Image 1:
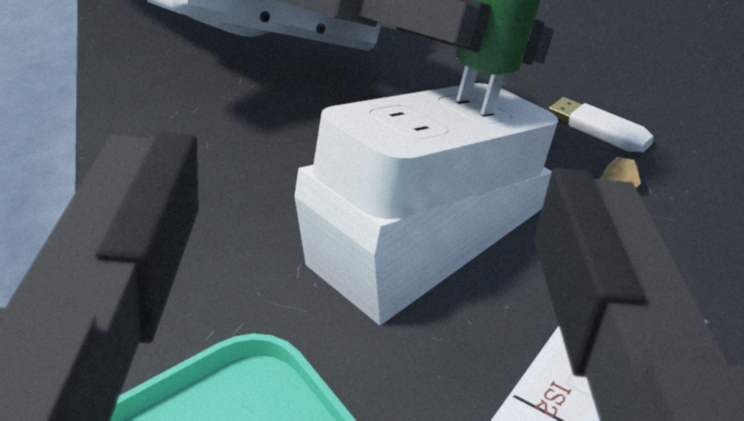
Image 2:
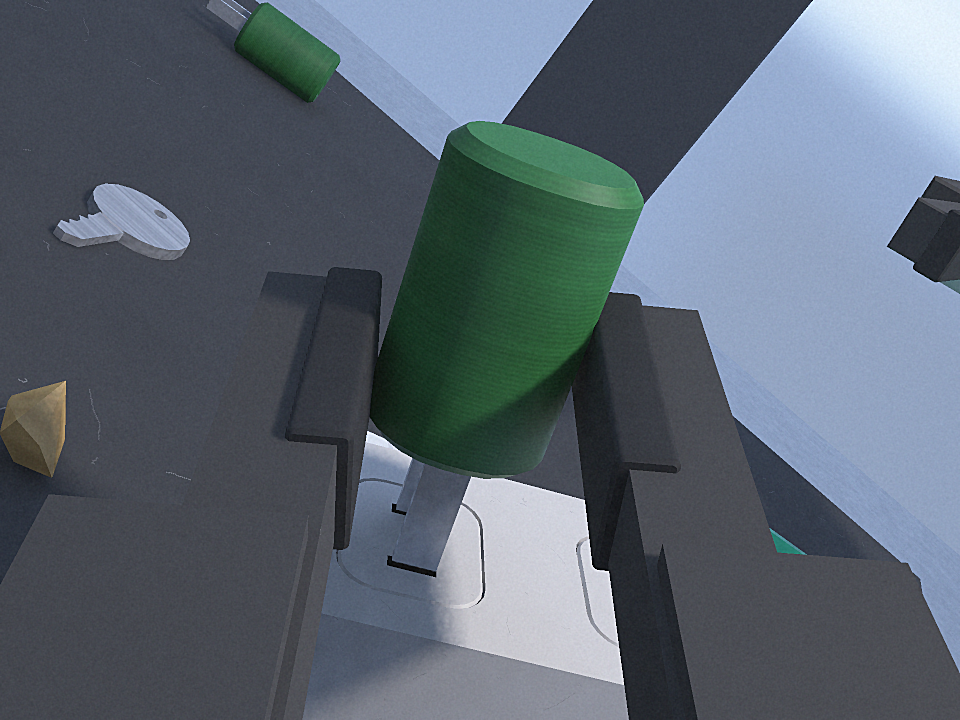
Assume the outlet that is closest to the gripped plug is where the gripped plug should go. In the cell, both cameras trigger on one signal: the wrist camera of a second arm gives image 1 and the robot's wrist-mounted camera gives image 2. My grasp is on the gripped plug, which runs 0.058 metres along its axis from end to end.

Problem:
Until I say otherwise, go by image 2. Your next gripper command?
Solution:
It's lined up and straight, so guide it straight in.
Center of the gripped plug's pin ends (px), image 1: (474, 107)
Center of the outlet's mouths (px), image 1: (475, 108)
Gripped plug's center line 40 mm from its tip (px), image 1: (503, 5)
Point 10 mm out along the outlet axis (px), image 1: (481, 84)
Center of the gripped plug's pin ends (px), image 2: (414, 538)
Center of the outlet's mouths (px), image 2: (413, 538)
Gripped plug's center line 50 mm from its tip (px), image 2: (529, 216)
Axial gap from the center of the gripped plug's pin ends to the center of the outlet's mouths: 0 mm
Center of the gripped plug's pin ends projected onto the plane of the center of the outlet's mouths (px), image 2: (414, 540)
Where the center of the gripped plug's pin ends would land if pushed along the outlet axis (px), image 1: (474, 108)

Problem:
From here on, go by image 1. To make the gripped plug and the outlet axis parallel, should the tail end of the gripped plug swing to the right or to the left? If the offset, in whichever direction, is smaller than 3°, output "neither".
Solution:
neither

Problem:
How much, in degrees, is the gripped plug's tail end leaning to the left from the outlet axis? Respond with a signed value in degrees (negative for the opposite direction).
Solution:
-1
